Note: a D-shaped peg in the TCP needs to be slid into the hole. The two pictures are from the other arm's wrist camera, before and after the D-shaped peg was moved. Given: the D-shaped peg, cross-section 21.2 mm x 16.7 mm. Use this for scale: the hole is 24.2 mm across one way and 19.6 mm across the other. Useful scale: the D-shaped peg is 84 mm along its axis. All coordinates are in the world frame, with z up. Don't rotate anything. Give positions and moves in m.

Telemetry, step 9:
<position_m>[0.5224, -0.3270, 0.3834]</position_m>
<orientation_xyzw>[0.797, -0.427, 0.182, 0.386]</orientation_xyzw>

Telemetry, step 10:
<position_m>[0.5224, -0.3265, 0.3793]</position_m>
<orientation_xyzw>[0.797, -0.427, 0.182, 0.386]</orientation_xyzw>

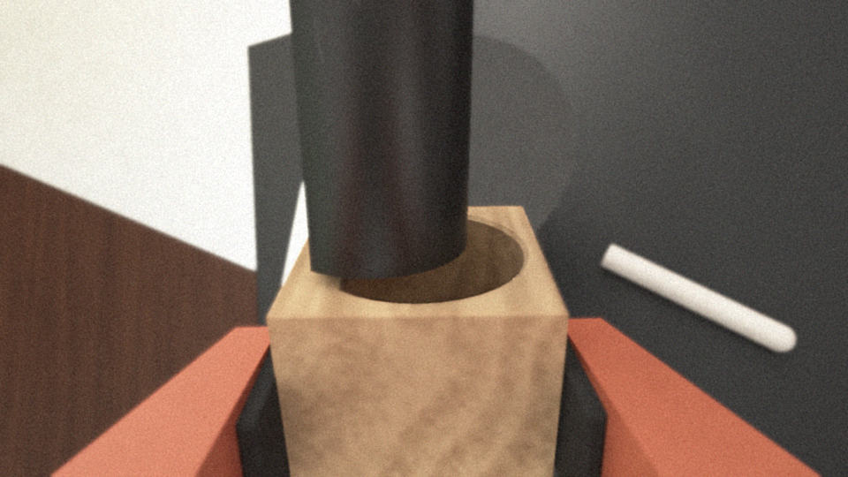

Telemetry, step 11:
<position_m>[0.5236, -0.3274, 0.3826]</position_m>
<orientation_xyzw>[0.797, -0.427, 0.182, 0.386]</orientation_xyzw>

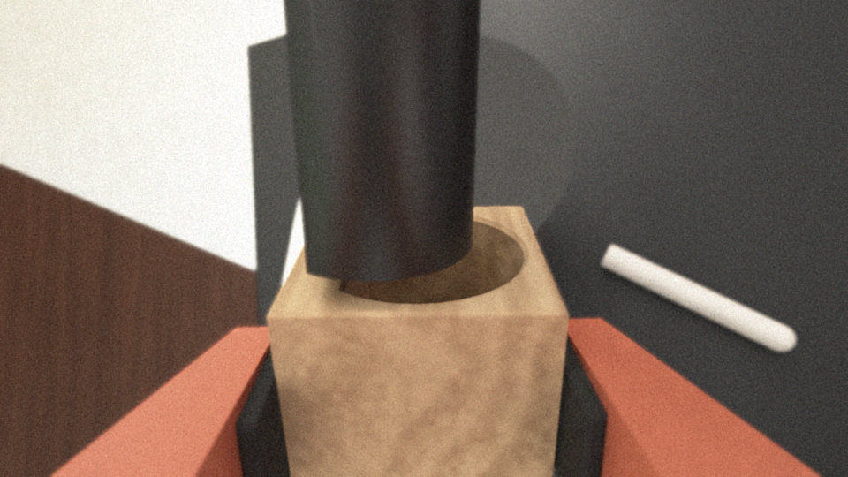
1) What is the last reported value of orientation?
[0.797, -0.427, 0.182, 0.386]

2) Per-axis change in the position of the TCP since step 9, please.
[0.0012, -0.0004, -0.0008]

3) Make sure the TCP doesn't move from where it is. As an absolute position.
[0.5236, -0.3274, 0.3826]
